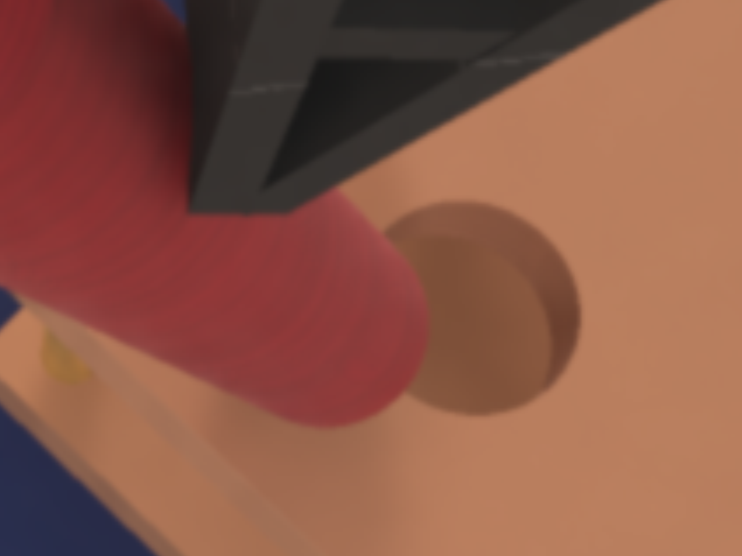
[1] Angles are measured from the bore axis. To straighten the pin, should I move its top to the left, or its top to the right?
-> Top to the right
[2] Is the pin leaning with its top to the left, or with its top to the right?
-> Top to the left
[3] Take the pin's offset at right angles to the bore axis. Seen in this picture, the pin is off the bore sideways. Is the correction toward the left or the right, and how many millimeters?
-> Toward the right, 10 mm
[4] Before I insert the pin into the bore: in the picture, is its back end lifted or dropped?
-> Dropped
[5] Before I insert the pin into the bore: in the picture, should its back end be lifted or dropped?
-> Lifted
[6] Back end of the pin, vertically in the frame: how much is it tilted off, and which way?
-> 7°, down
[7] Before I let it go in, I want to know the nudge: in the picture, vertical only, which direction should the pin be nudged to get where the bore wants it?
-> Up
